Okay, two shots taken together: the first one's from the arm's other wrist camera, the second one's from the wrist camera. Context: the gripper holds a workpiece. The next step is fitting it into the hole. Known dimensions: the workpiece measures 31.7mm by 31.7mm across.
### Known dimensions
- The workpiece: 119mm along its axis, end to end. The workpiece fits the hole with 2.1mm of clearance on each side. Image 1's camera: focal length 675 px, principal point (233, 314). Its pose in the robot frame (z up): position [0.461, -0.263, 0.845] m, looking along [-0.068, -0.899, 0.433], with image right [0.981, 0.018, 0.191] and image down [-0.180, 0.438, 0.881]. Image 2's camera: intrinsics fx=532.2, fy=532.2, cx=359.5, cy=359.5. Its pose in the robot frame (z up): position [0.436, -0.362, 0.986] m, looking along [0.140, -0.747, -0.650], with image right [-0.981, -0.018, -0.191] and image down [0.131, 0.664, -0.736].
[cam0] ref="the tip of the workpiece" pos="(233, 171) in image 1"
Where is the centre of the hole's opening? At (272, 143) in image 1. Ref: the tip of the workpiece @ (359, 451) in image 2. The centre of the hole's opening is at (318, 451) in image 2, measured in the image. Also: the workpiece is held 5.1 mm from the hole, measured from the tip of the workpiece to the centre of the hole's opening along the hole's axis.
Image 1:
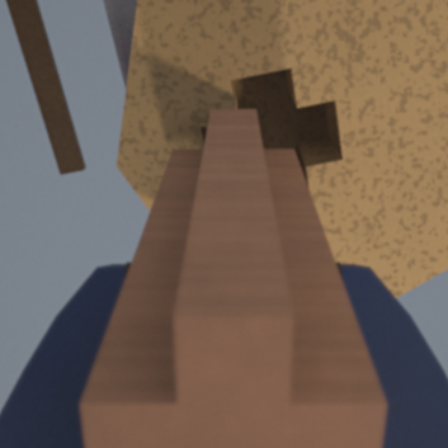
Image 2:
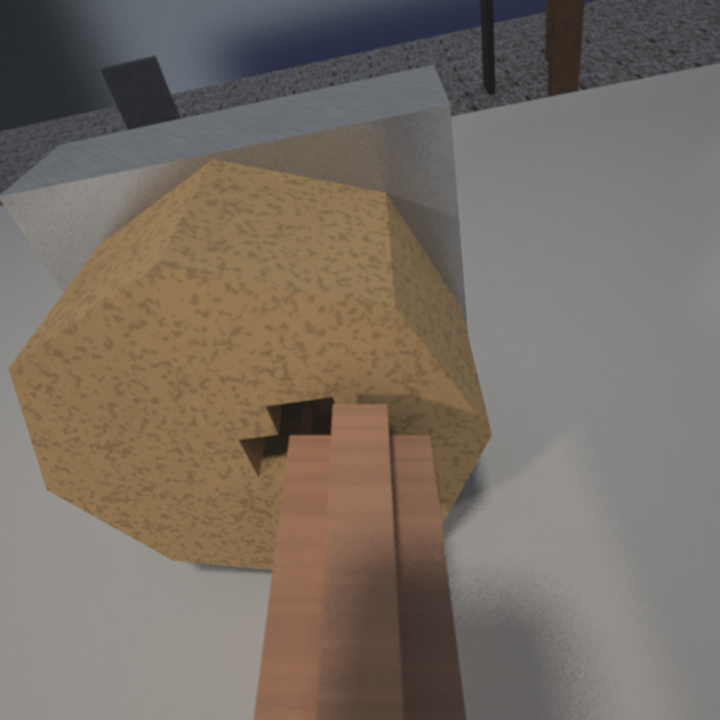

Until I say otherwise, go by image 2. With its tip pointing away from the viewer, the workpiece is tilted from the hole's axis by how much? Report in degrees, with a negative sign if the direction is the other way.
0

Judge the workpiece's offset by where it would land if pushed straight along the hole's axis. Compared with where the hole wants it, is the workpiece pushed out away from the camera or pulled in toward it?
Pulled in

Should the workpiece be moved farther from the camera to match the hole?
Yes

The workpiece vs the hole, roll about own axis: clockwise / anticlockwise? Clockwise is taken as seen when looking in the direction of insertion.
clockwise

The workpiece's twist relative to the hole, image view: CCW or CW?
CW

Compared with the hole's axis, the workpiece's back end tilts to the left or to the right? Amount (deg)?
0 degrees
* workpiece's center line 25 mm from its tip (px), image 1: (233, 198)
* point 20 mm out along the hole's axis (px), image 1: (276, 161)
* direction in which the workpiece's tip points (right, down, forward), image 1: [0.00, -0.44, 0.90]
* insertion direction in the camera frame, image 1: [0.00, -0.44, 0.90]
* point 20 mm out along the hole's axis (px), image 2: (312, 522)
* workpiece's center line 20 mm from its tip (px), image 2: (359, 528)
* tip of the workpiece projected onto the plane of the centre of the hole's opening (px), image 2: (359, 434)
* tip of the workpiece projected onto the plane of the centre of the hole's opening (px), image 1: (233, 166)
